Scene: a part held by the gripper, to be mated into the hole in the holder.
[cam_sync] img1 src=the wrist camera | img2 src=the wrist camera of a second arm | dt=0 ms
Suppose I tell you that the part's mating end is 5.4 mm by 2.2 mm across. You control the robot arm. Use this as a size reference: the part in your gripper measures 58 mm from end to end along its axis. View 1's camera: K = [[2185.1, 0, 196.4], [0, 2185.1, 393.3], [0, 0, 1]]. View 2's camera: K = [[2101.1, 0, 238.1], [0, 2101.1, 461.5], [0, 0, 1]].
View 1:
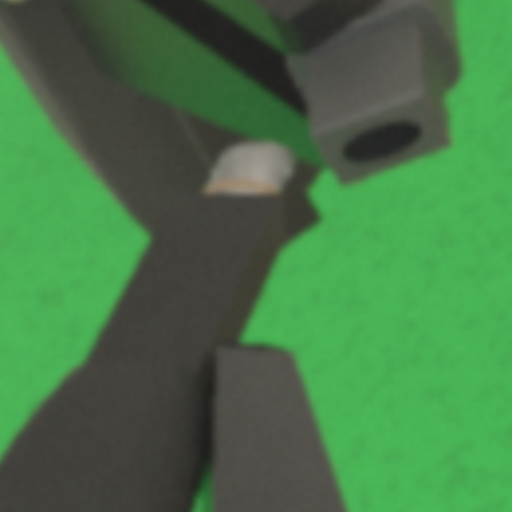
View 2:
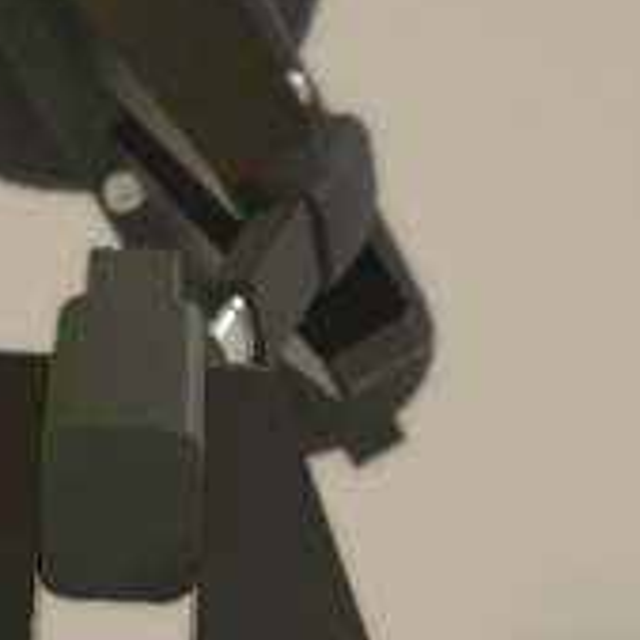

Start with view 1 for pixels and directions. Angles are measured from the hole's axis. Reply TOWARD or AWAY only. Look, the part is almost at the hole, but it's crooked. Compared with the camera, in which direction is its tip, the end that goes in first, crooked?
AWAY
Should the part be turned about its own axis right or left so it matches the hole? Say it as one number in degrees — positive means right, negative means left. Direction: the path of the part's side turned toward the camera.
-16
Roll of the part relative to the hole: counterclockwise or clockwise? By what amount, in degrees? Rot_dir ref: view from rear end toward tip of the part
Clockwise, 16°
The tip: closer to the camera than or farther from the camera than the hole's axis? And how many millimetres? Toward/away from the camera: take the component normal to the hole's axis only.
Closer, 2.9 mm
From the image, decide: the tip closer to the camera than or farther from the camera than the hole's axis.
Closer
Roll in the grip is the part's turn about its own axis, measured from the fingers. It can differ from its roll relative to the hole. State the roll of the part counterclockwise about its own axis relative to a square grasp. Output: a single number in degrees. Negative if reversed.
14
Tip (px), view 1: (259, 156)
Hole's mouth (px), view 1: (381, 142)
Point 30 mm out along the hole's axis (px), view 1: (405, 431)
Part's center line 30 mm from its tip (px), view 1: (140, 398)
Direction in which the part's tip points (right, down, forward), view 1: [0.26, -0.56, 0.78]
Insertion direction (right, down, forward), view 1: [0.01, -0.69, 0.73]
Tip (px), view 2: (215, 368)
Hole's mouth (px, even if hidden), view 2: (131, 307)
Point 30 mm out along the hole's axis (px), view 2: (141, 117)
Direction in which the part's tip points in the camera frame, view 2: [-0.19, 0.37, -0.91]
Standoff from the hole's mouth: 4.8 mm
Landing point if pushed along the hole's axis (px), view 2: (215, 405)
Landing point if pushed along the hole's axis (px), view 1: (259, 115)
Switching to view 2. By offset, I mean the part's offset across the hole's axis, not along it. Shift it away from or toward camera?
Toward
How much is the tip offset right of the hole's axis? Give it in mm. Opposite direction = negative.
5.6
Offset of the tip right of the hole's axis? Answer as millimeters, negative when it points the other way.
5.6
